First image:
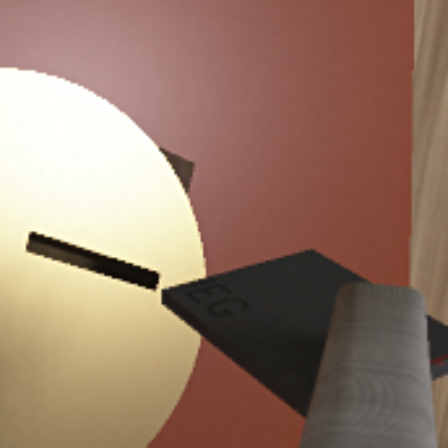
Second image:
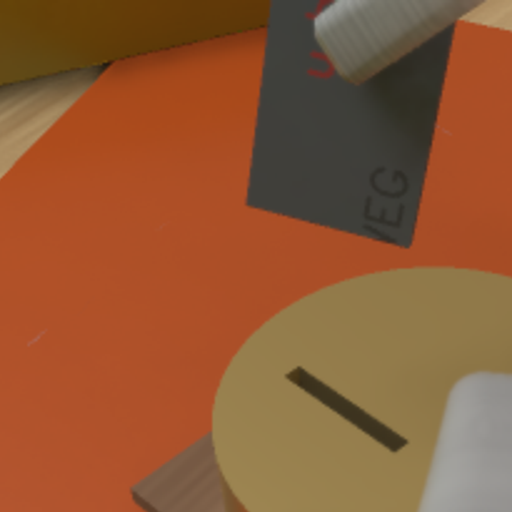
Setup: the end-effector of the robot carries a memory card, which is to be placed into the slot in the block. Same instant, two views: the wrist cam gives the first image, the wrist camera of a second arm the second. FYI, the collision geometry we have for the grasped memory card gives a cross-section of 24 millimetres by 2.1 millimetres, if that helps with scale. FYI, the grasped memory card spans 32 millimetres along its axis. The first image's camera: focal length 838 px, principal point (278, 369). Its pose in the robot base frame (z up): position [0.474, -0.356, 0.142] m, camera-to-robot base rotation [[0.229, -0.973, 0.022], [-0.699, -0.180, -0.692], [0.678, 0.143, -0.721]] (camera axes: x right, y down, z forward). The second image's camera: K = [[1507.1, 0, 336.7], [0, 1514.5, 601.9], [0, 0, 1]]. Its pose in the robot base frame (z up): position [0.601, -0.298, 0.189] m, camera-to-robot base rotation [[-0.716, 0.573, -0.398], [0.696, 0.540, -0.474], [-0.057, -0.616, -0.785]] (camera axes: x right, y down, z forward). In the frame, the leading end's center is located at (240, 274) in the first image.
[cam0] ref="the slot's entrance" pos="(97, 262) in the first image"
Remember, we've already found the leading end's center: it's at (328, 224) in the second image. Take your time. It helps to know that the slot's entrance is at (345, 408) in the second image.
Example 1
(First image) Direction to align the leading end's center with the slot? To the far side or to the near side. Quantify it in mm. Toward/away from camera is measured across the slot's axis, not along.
0.4 mm to the near side
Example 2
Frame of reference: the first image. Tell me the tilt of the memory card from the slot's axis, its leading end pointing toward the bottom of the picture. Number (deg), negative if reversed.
-18
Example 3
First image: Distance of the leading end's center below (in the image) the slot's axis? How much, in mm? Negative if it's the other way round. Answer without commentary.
-0.3
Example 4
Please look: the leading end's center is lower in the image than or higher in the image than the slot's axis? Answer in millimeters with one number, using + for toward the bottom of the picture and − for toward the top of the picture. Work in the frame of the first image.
-0.3
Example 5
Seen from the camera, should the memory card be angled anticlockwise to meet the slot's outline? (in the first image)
No
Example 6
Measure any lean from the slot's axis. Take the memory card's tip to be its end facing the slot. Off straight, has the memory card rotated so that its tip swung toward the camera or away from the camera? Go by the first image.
Away from the camera
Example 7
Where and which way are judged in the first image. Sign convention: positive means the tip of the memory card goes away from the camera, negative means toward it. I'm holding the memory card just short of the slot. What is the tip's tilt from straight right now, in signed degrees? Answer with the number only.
2
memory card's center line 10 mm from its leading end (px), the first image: (284, 304)
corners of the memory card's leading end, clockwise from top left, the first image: (160, 288), (311, 248), (310, 261), (161, 303)
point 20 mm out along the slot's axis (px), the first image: (168, 269)
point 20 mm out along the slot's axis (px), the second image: (338, 311)
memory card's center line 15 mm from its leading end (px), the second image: (345, 120)
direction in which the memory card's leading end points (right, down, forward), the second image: [-0.15, 0.78, 0.61]
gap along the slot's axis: 35.8 mm
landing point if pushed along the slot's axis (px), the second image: (342, 408)
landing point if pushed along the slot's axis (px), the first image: (99, 261)
